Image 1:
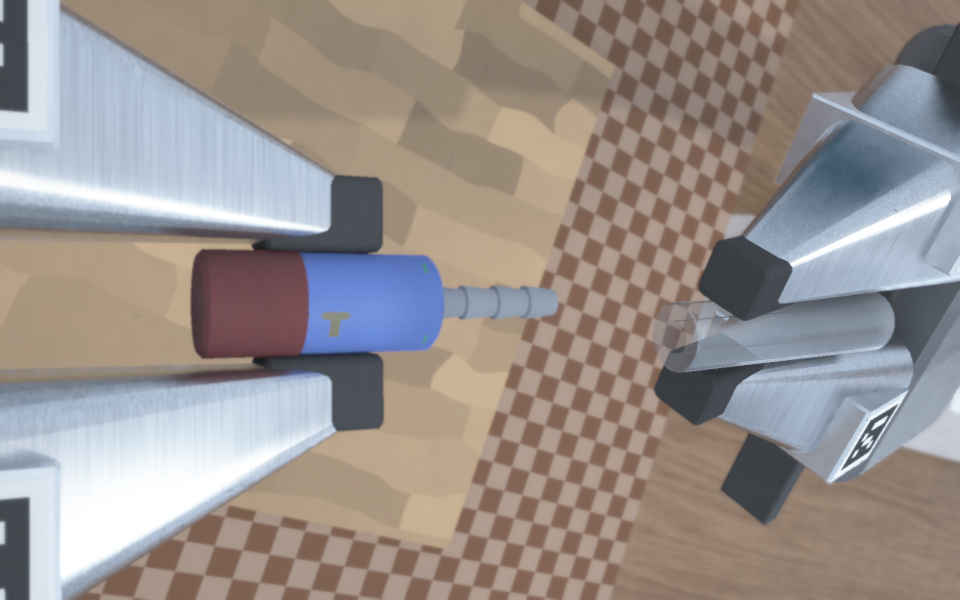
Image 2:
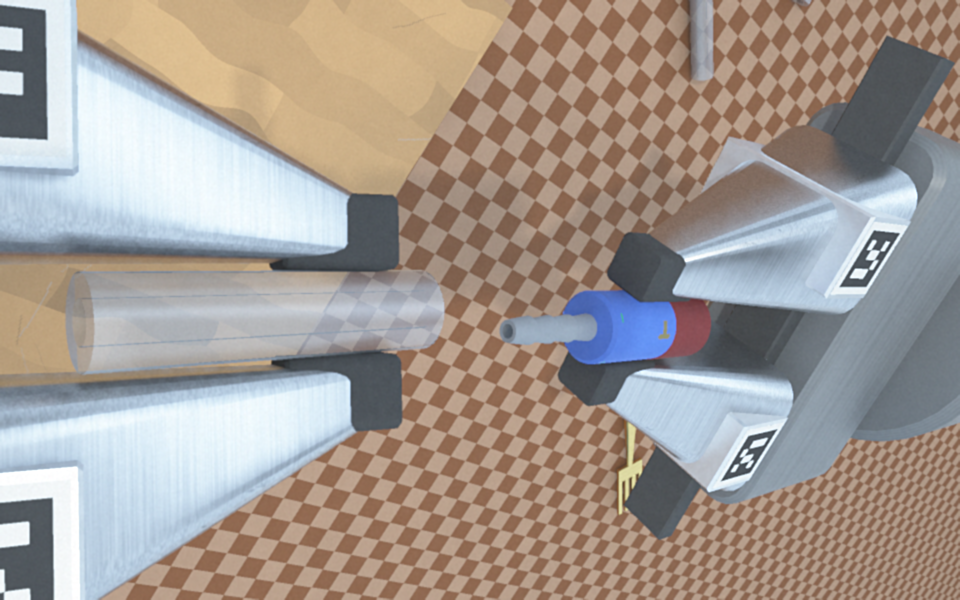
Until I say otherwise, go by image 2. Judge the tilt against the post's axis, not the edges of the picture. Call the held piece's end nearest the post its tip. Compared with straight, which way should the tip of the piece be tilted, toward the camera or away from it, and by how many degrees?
Away from the camera, 4°
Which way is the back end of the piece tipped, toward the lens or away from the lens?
Away from the lens
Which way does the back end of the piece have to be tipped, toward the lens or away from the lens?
Toward the lens
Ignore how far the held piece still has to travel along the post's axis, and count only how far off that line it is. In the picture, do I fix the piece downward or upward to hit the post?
Fix it downward in the picture.
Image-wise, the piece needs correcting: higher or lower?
Lower
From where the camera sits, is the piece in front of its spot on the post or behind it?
in front
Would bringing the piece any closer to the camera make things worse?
Yes
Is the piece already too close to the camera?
Yes
